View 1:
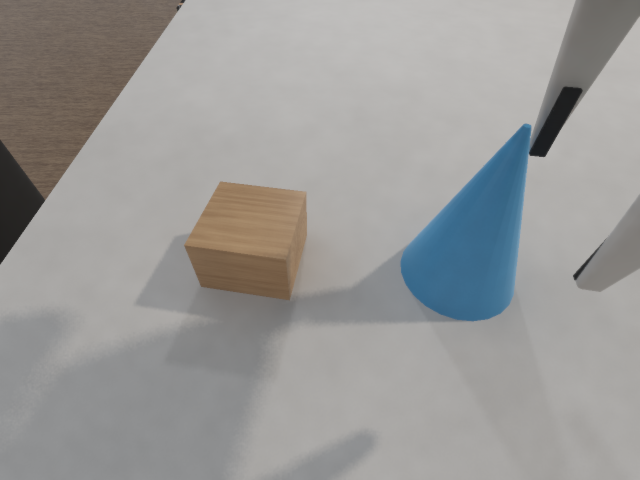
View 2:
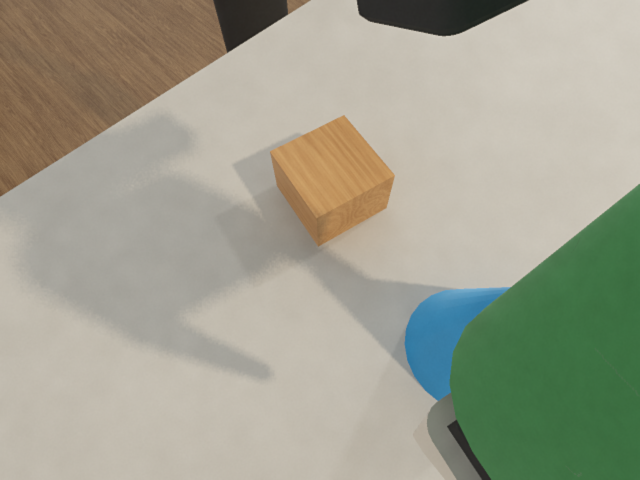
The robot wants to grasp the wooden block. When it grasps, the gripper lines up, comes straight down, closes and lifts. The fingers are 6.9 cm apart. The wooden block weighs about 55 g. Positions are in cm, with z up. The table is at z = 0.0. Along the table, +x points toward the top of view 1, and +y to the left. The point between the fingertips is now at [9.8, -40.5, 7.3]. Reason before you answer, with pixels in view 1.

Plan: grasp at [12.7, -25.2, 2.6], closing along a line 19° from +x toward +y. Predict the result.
Open fingertips: [199, 194] and [214, 283]
Their height above the table: 2.6 cm
Way in: clear.
The fingers overlap it by 1.0 cm from their tips.
They meet a corner or a slope.
That's too steep for friction to hold.
Answer: It slips out as the fingers close.
